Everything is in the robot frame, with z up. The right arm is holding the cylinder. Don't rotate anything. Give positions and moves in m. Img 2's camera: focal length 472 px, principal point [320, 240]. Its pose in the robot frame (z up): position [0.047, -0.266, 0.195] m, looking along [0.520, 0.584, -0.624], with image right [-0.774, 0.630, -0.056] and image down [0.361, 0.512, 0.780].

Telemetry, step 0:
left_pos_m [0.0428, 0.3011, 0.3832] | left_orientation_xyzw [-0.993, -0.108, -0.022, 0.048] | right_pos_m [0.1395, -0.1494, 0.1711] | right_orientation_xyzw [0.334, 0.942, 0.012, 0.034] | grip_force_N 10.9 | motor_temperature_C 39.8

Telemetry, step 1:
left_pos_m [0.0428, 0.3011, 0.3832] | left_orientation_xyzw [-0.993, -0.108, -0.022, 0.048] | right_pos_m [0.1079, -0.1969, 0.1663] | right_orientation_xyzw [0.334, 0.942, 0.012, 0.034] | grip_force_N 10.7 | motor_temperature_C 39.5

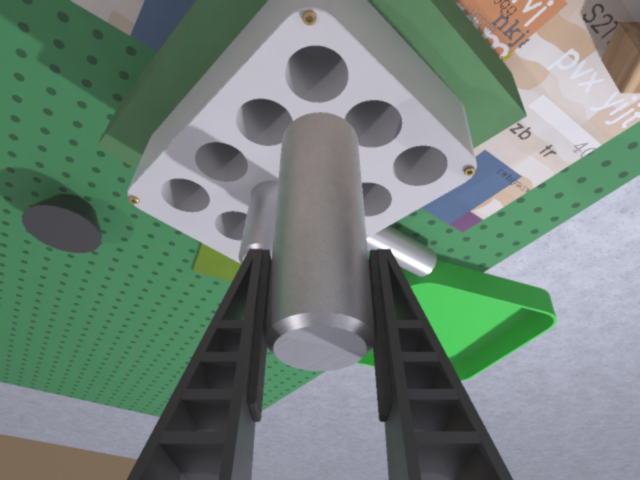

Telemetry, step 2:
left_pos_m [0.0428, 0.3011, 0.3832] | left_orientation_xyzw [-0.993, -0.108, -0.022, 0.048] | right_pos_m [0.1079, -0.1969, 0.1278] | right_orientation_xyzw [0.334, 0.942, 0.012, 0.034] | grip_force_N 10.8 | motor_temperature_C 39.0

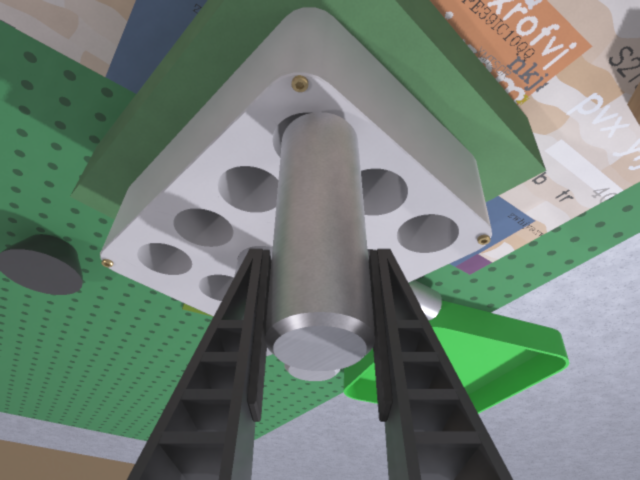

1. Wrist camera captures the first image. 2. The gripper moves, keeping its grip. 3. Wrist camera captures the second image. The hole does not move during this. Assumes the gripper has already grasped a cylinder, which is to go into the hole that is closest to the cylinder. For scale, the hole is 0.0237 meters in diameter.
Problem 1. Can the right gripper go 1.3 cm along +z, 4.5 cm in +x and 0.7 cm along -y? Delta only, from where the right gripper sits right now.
[0.0450, -0.0070, 0.0130]
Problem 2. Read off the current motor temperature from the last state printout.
39.0 C
